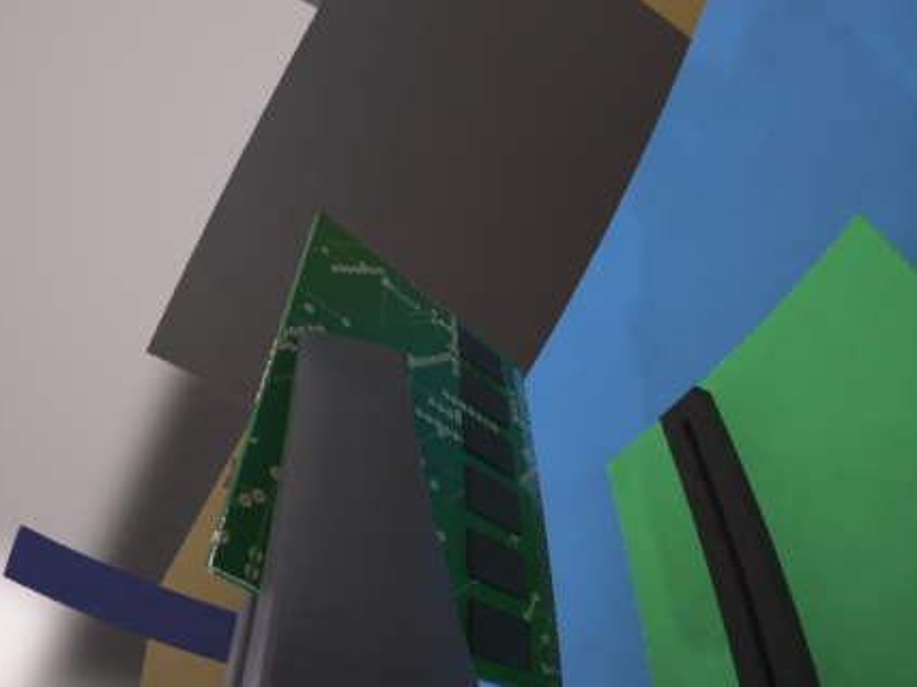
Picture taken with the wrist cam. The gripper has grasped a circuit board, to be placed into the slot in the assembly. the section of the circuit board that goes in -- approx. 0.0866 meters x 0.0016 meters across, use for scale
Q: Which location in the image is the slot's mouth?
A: x=736, y=567
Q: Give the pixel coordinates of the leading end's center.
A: x=540, y=507
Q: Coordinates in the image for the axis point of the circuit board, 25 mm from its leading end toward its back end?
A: x=459, y=458
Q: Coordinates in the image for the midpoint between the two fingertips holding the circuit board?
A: x=340, y=366
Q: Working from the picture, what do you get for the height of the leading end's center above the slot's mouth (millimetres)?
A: 37.7 mm
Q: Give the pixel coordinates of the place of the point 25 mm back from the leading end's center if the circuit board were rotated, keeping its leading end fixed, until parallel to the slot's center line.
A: x=441, y=476
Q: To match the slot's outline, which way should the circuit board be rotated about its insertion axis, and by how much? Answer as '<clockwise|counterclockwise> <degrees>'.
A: clockwise 1.8
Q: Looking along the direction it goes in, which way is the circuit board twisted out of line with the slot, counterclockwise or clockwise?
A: It's twisted 1.8° counterclockwise out of line.
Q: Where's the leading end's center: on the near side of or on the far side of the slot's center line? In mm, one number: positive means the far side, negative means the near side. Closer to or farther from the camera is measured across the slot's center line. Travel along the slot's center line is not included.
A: 26.3
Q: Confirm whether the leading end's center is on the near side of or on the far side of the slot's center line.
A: Far side
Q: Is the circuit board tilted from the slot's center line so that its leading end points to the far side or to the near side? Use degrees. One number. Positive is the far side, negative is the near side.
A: 7.3
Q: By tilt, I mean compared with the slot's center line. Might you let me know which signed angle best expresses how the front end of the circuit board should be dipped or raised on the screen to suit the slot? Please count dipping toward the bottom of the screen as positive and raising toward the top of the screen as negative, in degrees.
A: -10.2°
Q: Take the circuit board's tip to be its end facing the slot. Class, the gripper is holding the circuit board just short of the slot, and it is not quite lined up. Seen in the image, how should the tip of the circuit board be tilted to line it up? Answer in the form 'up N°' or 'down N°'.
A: up 10.2°
